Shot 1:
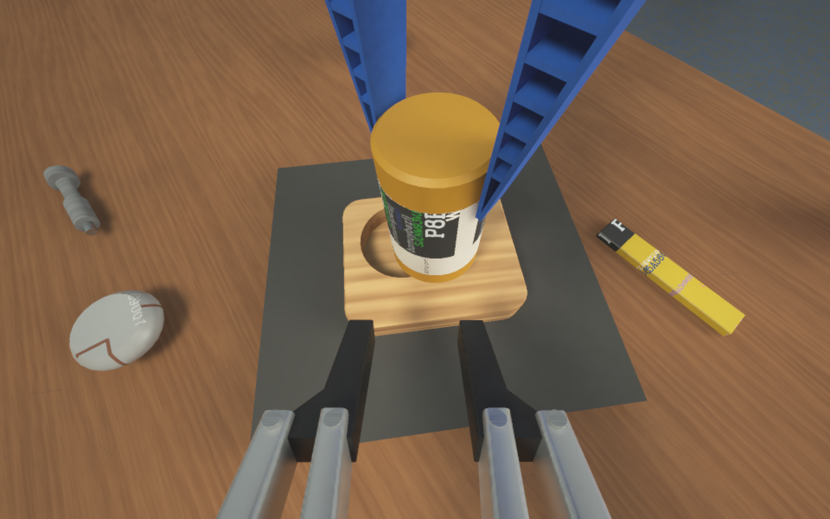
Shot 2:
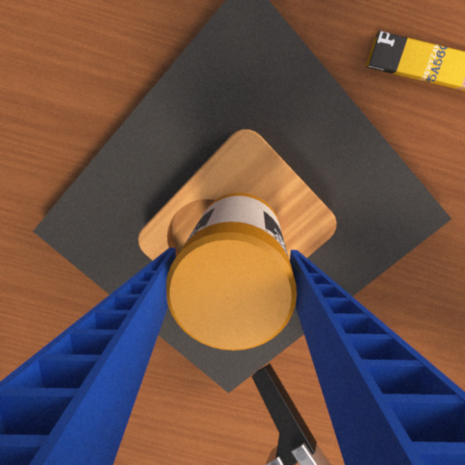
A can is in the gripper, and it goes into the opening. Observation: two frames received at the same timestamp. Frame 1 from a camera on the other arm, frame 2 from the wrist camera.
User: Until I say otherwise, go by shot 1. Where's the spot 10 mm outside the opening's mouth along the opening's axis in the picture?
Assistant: [401, 229]
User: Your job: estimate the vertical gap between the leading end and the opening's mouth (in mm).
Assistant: 2 mm
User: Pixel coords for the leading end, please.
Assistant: [435, 246]
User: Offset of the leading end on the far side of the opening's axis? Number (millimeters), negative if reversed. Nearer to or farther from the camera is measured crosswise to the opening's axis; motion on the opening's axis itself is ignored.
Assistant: -7
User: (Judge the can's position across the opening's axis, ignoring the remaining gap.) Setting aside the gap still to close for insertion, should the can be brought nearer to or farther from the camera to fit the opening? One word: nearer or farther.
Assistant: farther
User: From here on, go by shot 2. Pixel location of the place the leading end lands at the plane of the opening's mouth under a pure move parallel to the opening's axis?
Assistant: [239, 230]
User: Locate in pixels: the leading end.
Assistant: [239, 231]
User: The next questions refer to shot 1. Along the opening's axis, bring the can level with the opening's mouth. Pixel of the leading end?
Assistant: [434, 248]
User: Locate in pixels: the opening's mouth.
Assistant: [402, 238]
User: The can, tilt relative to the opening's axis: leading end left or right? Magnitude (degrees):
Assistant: right, 1°
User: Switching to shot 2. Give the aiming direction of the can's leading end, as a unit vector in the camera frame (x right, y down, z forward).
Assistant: [0.06, -0.30, 0.95]
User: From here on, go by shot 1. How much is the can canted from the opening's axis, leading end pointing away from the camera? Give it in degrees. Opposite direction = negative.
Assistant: -1
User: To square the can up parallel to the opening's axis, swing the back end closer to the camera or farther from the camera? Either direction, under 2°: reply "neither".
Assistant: neither
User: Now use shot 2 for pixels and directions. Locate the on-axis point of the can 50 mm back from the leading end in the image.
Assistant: [234, 265]
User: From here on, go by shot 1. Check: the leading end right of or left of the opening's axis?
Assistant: right
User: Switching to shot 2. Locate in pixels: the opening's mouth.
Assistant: [208, 239]
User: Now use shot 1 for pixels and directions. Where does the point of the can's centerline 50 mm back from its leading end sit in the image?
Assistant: [435, 186]
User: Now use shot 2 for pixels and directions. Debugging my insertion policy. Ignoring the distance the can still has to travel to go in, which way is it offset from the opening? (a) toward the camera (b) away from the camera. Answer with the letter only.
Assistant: a
